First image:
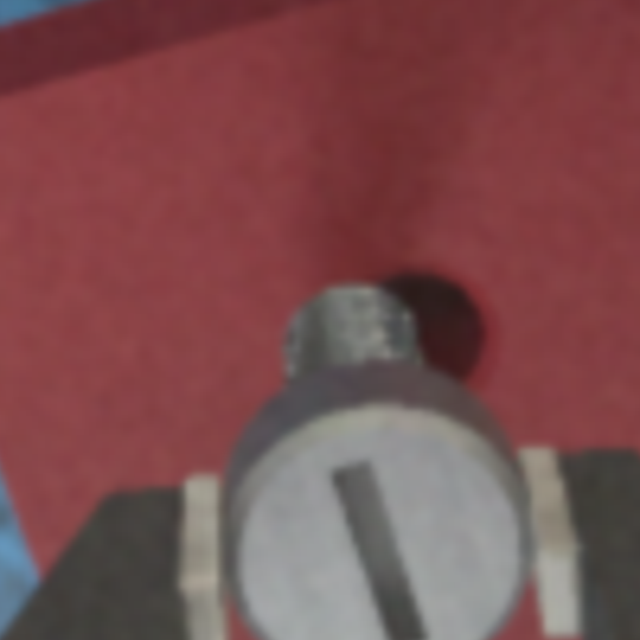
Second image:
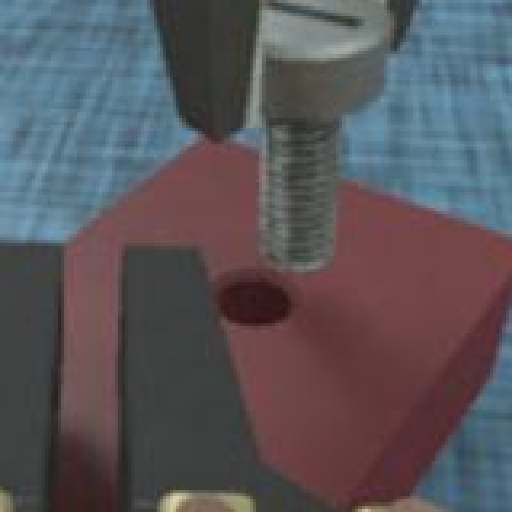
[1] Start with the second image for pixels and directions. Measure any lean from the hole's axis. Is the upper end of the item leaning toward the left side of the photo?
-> Yes

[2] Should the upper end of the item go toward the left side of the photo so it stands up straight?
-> No

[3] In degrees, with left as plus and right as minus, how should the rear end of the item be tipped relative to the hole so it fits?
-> -2°

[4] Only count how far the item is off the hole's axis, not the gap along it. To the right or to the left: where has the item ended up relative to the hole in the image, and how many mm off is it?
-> To the right, 5 mm

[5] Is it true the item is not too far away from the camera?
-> No

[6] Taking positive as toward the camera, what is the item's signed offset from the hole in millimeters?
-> -2 mm
